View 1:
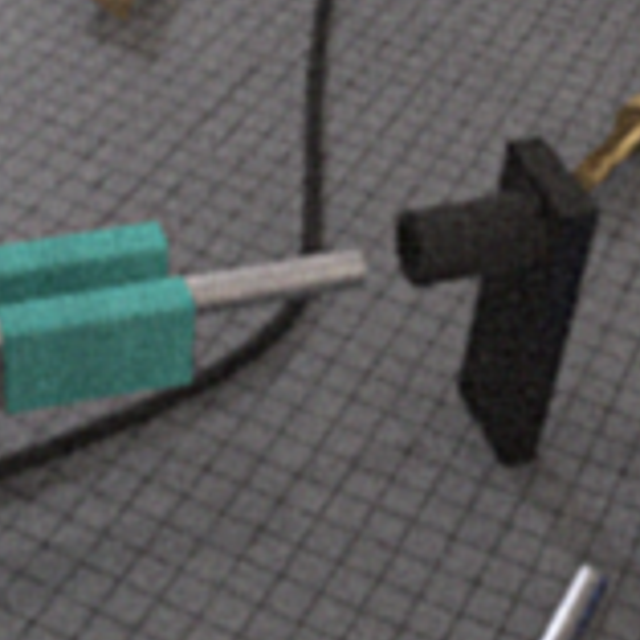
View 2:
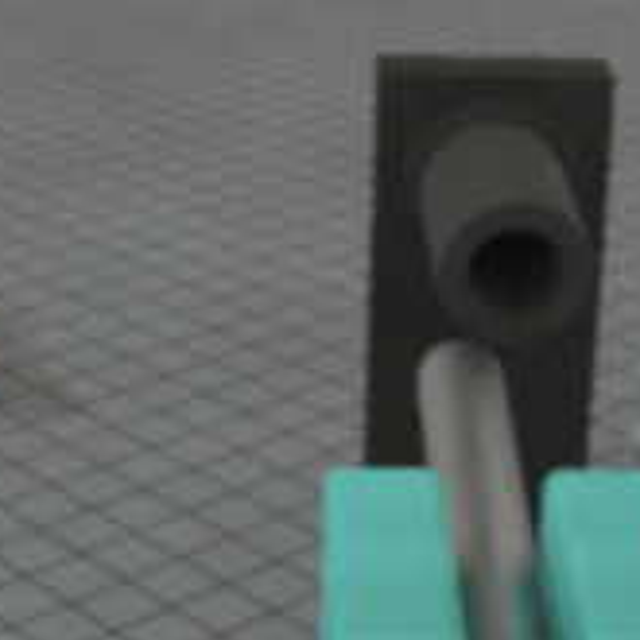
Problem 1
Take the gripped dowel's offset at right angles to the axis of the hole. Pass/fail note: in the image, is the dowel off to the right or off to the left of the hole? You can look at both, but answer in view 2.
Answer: Off to the left

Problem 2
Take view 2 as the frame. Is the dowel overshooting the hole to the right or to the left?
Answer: left

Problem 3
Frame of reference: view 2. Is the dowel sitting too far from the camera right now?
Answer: Yes
